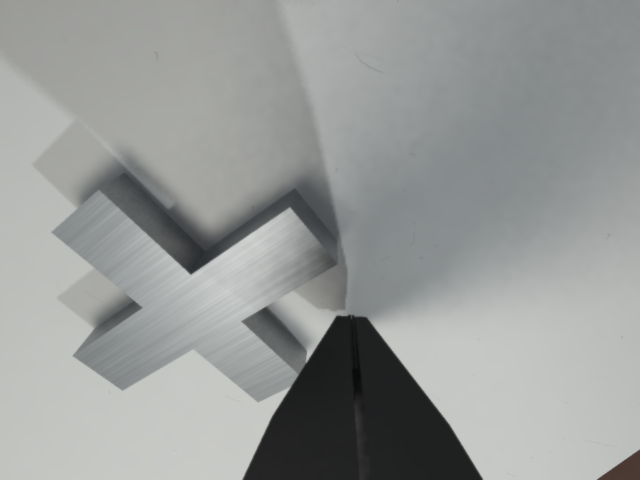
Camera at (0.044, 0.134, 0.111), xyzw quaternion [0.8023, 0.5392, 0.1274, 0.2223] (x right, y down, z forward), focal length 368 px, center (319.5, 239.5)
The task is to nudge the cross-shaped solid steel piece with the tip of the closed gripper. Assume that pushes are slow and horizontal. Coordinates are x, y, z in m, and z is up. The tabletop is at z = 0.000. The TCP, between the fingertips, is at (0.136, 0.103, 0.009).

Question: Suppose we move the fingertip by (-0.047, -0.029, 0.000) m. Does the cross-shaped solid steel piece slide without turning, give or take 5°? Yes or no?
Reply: No
